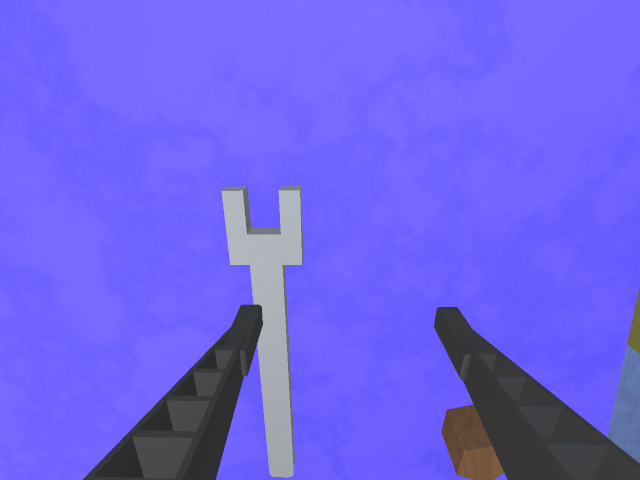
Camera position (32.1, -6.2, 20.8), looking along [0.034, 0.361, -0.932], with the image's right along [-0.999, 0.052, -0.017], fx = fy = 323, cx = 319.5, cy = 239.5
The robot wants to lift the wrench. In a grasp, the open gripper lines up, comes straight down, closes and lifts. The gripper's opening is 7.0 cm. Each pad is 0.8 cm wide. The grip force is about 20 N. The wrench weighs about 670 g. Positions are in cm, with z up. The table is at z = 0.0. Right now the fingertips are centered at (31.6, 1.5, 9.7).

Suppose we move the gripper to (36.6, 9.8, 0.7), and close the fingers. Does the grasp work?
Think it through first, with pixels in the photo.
Open fingertips: (231, 341) and (322, 343)
Their height above the table: 0.7 cm
Way in: clear.
The fingers overlap it by 0.6 cm from their tips.
Width at the pads: 2.2 cm
Once gripped, the pads press on it head-on.
Weight: about 670 g
Center of mass: (273, 342), 0.1 cm horizontally from the middle of where it's gripped
The pads can hold that.
Answer: Yes

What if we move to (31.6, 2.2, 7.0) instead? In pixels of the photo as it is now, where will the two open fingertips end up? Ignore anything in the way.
(274, 296) and (416, 298)

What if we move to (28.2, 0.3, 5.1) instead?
(339, 242) and (474, 244)
